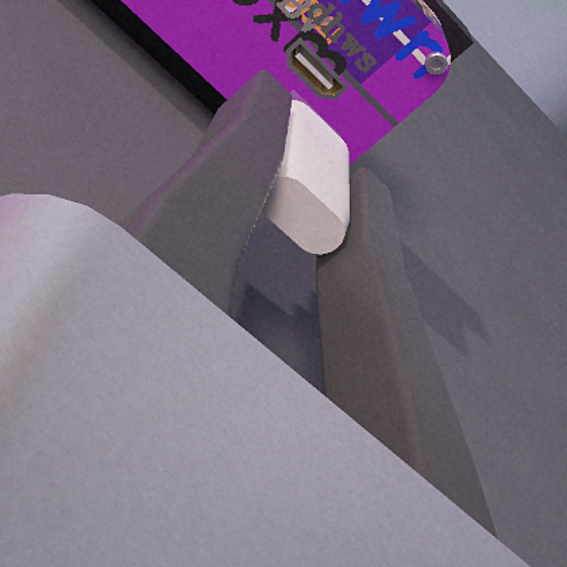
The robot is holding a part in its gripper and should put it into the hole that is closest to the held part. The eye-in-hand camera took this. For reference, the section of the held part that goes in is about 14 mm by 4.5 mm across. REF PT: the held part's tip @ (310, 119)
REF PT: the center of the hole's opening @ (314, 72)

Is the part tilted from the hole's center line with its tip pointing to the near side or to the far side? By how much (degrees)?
0°
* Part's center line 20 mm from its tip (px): (306, 161)
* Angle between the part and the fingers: 0°
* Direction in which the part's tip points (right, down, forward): [-0.01, -0.43, 0.90]
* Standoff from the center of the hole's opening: 28.6 mm
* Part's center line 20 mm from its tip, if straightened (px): (306, 161)
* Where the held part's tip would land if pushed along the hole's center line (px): (313, 72)
